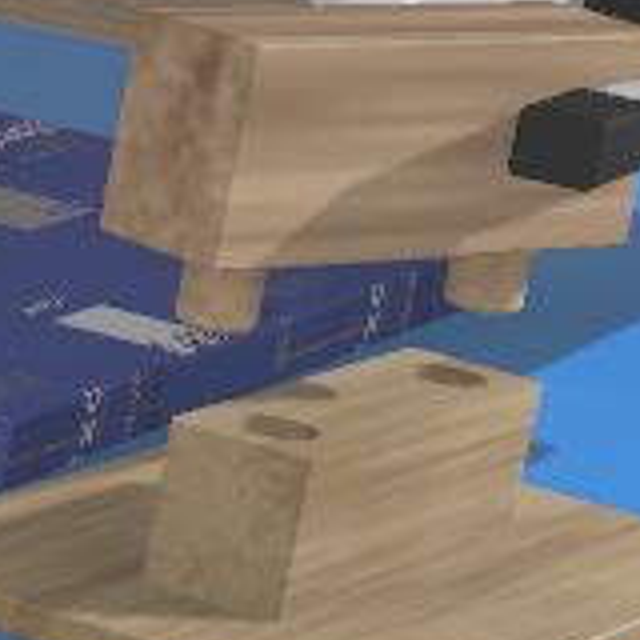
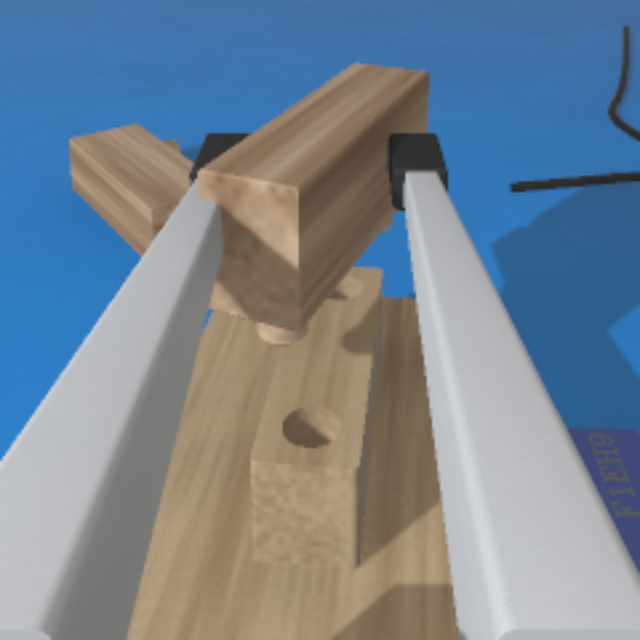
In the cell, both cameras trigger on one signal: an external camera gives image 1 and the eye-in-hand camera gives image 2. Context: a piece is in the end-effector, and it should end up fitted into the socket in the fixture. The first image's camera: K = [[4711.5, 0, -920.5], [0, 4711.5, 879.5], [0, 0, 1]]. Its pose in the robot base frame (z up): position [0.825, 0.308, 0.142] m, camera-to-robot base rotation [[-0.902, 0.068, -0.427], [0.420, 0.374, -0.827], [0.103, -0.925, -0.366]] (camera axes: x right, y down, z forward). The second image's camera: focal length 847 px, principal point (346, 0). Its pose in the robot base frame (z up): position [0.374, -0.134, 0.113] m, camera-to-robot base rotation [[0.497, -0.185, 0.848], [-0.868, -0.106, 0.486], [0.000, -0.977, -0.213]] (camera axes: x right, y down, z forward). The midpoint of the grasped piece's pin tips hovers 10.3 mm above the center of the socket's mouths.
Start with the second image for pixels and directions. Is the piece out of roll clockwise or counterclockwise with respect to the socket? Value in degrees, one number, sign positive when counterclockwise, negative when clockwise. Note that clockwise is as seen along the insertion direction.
-17
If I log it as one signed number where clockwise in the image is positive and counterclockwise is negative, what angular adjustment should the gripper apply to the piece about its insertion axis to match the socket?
-17°
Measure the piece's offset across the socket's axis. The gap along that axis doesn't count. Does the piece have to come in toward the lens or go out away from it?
in
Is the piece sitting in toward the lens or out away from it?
out
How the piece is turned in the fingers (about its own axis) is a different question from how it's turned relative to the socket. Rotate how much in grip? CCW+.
+23°
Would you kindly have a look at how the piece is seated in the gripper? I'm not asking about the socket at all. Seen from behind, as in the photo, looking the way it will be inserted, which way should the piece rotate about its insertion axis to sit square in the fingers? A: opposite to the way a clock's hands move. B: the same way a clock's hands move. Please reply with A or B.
A
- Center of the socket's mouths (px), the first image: (362, 400)
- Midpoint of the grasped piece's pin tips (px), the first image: (350, 314)
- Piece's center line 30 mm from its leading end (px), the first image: (410, 28)
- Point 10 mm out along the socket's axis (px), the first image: (382, 308)
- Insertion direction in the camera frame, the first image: [-0.10, 0.92, 0.37]
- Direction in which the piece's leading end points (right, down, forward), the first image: [-0.10, 0.92, 0.37]
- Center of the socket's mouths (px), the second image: (327, 347)
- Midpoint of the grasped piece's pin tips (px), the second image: (332, 272)
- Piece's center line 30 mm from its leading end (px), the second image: (331, 116)
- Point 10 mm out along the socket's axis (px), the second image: (327, 296)
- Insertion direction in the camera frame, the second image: [0.00, 0.98, 0.21]
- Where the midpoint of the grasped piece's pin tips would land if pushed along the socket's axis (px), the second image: (332, 323)
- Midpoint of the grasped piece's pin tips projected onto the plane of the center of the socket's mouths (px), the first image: (330, 410)
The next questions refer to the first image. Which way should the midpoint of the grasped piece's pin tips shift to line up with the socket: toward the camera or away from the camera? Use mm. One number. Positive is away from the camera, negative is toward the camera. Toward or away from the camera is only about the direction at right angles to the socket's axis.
+6.7
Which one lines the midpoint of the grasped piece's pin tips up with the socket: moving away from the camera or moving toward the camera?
Away
